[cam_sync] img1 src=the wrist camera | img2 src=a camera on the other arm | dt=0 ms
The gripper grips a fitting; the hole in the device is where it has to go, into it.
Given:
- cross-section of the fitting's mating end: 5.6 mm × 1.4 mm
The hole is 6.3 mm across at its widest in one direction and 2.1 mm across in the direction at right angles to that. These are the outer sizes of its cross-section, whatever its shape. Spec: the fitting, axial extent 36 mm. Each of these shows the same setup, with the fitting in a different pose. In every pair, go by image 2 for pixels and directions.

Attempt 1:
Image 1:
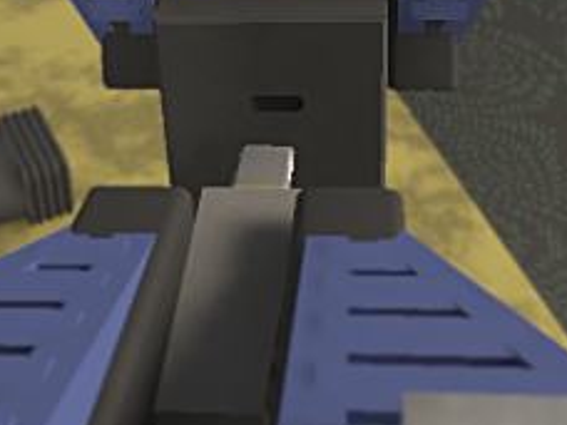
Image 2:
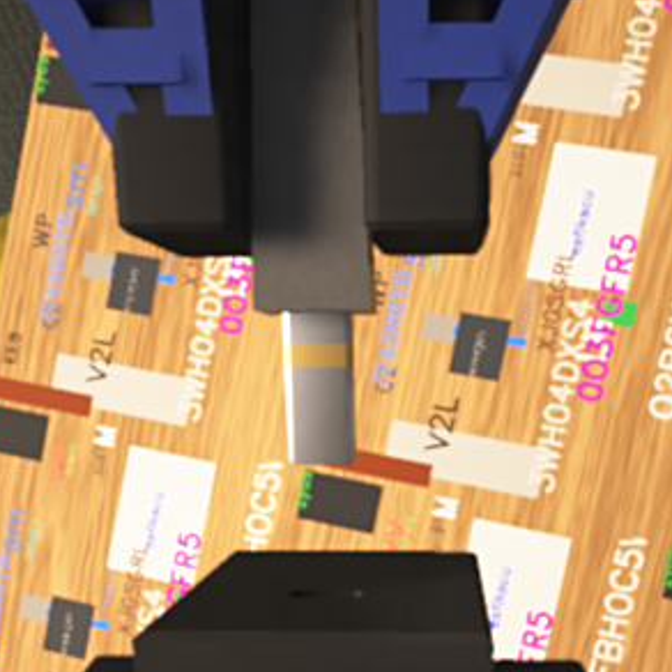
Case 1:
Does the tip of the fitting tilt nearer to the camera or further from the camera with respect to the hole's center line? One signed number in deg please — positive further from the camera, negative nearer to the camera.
0
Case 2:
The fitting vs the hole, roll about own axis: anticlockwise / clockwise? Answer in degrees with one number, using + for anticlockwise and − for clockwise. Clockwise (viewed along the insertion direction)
0
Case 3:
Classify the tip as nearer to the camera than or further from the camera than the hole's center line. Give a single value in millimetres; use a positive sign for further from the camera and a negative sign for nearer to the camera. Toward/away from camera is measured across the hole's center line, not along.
0
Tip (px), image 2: (322, 463)
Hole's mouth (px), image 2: (326, 593)

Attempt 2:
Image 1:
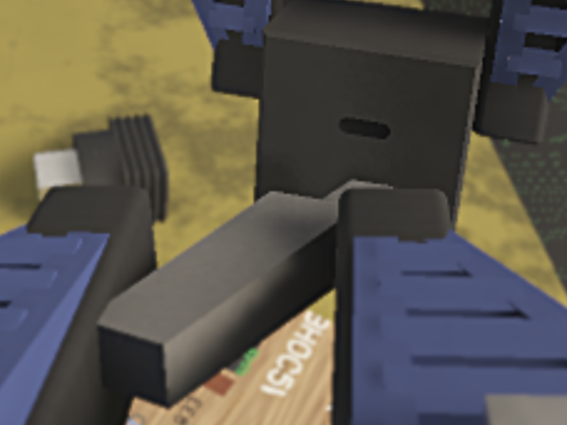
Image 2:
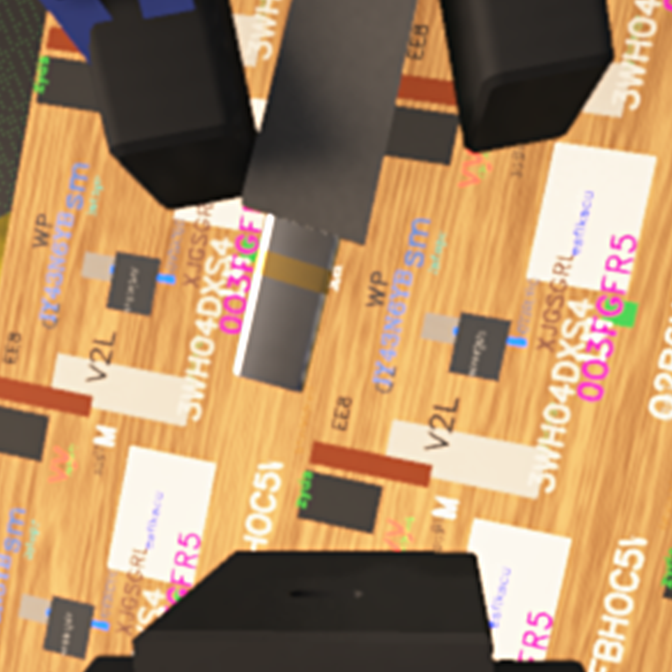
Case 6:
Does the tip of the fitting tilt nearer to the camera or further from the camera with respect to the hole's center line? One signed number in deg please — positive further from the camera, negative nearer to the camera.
9
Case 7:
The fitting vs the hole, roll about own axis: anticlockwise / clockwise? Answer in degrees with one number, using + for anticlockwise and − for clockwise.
9
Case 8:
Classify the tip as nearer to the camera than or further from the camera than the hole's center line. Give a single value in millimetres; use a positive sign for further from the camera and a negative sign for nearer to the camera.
-1
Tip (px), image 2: (268, 383)
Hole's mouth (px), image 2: (326, 593)

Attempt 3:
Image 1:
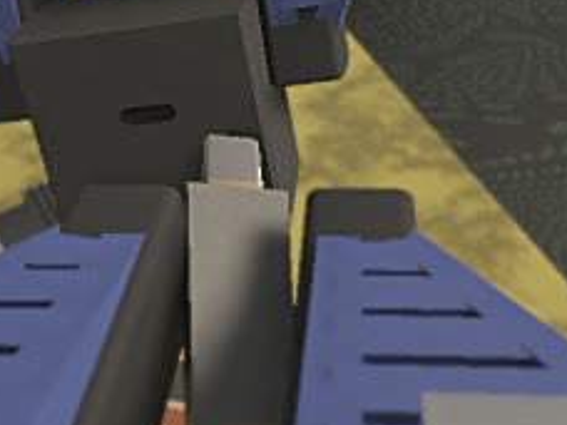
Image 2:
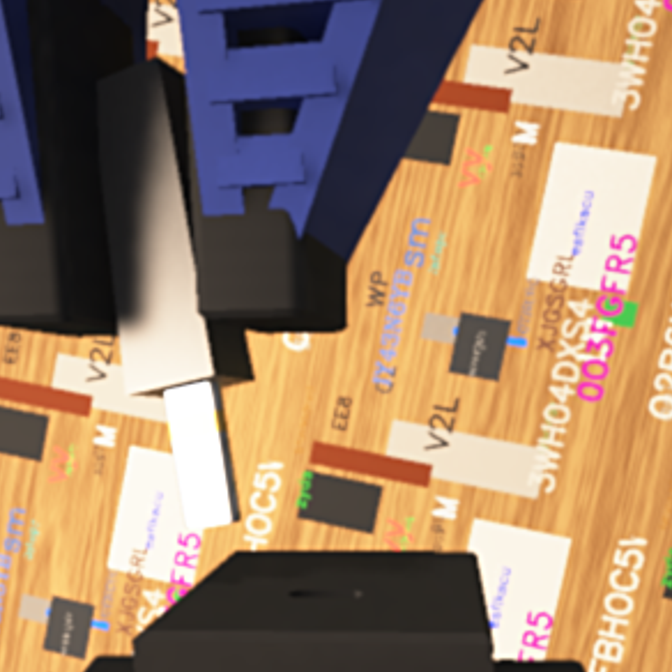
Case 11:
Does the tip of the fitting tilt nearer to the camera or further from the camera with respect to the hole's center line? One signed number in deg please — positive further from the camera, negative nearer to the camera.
-10
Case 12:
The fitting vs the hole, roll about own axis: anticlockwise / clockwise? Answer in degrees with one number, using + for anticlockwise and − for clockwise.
-20
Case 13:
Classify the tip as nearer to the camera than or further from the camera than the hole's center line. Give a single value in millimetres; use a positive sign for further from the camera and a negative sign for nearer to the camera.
4
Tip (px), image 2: (213, 525)
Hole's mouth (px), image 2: (326, 593)

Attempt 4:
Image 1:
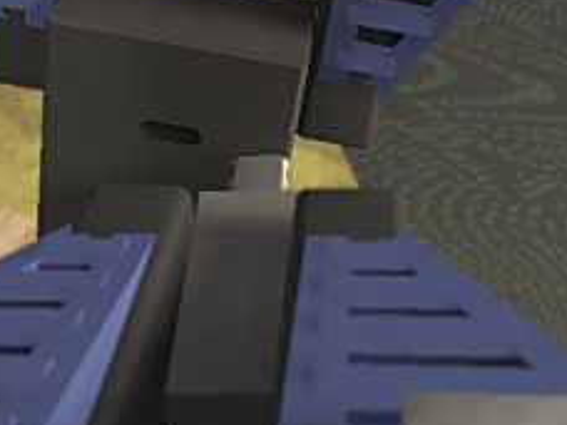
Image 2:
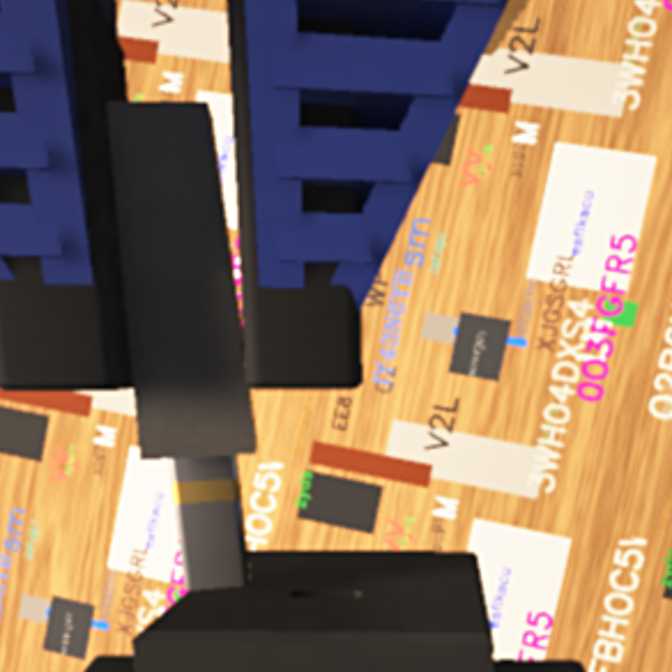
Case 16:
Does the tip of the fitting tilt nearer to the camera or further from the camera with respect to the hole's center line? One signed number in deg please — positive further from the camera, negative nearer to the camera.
4
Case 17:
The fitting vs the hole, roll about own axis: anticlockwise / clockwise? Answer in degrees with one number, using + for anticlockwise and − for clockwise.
11
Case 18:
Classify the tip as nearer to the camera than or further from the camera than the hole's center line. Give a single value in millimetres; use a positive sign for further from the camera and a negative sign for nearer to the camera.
3
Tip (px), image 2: (218, 585)
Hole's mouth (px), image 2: (326, 593)

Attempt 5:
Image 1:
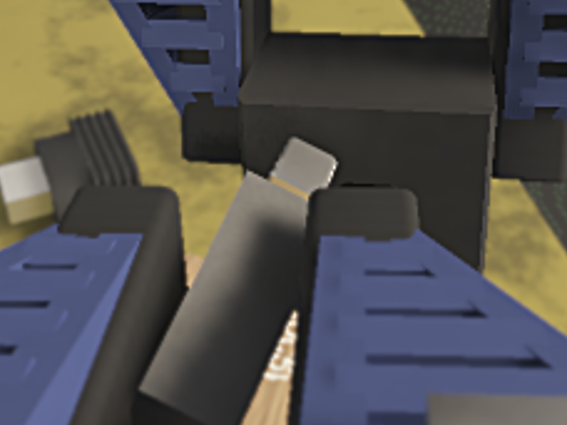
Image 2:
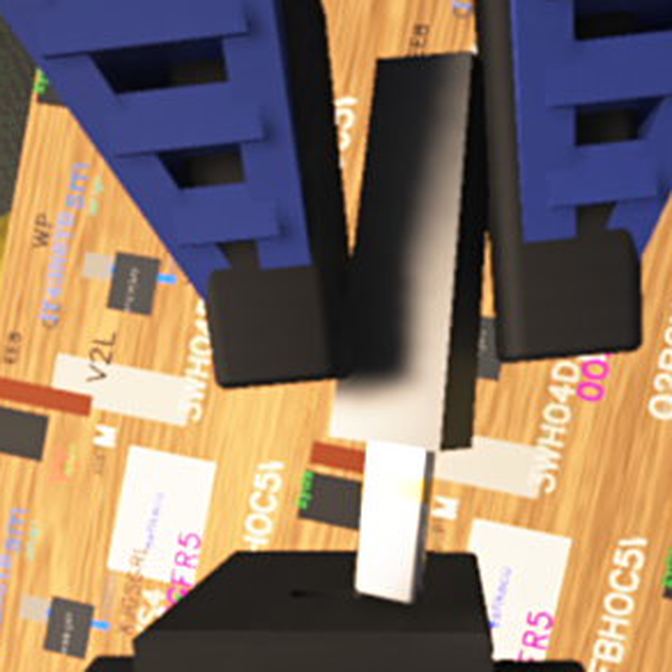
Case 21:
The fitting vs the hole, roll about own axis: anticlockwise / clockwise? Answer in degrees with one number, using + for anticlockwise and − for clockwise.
-25
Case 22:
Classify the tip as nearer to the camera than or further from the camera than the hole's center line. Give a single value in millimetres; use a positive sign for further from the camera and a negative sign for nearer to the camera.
-6
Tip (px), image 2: (387, 594)
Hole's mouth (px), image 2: (326, 593)
